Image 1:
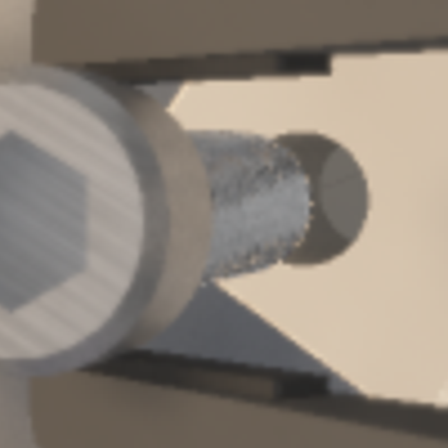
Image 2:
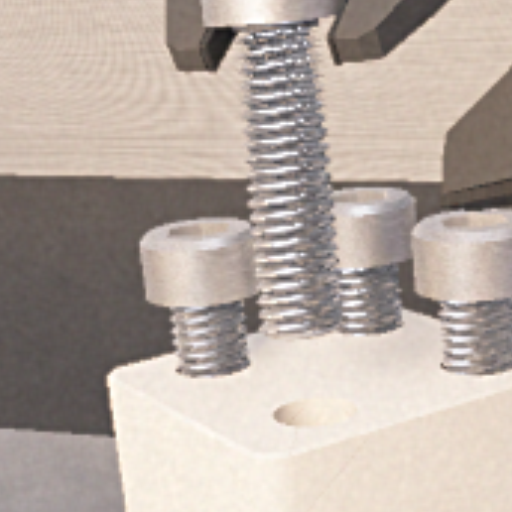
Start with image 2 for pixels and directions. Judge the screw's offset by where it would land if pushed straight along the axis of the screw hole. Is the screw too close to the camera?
Yes.
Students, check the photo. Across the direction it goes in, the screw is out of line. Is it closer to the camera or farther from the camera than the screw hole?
Closer
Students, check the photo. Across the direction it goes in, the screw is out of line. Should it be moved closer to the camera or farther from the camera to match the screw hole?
Farther
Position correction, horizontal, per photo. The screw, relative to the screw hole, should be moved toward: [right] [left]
Right
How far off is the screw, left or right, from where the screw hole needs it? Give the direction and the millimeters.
0.9 mm left
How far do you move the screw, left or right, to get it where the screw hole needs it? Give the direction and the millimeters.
0.9 mm right
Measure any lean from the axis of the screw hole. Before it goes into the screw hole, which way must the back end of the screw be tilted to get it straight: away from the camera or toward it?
The back end must be tilted 2° toward the camera.
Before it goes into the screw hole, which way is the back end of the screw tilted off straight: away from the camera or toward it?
The back end is tilted 2° away from the camera.
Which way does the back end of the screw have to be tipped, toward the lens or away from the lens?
Toward the lens
